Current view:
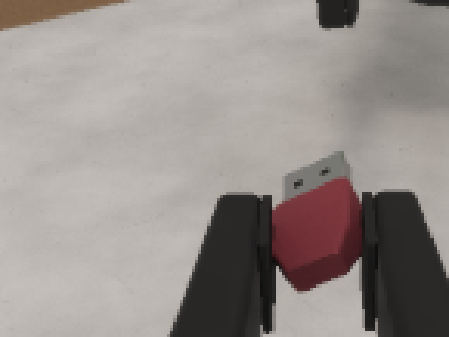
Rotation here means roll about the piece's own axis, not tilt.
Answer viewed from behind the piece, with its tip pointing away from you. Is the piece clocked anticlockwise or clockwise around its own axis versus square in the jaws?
anticlockwise

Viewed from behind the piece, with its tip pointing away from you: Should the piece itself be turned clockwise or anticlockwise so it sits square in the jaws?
clockwise
